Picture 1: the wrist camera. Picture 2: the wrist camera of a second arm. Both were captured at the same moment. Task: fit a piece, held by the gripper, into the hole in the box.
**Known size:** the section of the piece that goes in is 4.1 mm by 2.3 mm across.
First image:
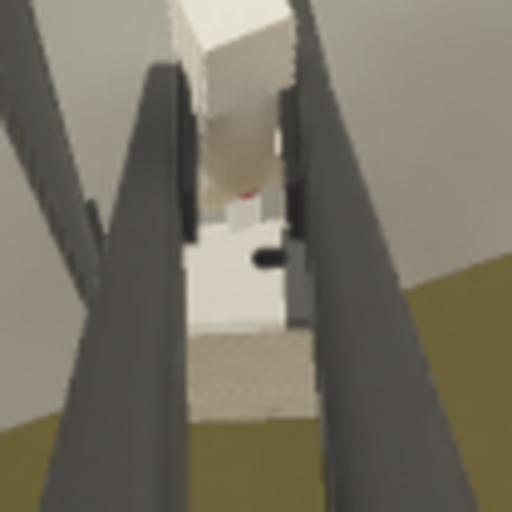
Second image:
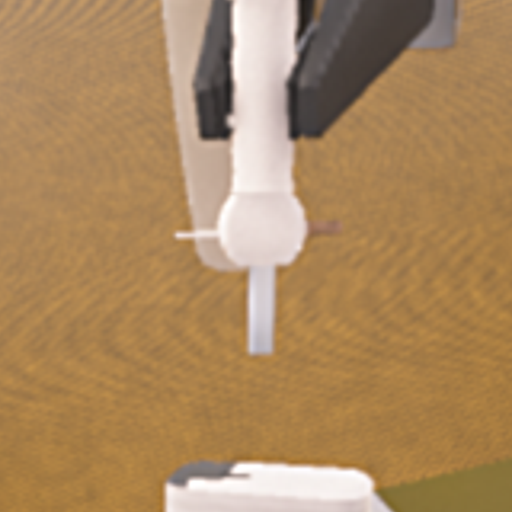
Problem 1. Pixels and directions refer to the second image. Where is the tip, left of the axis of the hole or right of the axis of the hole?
Right
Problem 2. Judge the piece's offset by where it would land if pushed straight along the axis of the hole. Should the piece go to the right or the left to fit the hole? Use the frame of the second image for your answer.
It should go to the left.
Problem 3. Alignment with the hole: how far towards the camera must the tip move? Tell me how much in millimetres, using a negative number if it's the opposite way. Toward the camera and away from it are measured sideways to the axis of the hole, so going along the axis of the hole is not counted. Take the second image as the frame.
0.2
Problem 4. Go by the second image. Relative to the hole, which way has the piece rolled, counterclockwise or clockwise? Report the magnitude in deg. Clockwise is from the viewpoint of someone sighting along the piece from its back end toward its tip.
Can't tell exactly from this view: somewhere between 12° clockwise and 27° counterclockwise. A closer look or another angle would help.
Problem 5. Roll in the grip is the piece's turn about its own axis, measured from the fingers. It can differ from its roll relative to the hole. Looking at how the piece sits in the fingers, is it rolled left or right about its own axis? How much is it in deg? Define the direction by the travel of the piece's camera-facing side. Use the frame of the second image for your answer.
Can't tell exactly from this view: somewhere between 15° right and 54° right. A closer look or another angle would help.
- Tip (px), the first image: (243, 221)
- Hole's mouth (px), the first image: (270, 258)
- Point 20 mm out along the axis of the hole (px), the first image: (268, 210)
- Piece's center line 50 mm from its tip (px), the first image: (232, 52)
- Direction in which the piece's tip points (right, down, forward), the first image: [0.11, 0.41, 0.91]
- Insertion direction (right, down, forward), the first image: [0.11, 0.41, 0.91]
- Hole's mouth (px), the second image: (237, 476)
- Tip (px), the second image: (260, 352)
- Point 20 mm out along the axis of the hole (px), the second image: (238, 347)
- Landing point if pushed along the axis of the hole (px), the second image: (258, 475)
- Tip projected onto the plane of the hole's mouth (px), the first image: (246, 266)
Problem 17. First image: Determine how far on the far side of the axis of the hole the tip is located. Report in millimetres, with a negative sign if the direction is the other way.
-1.0
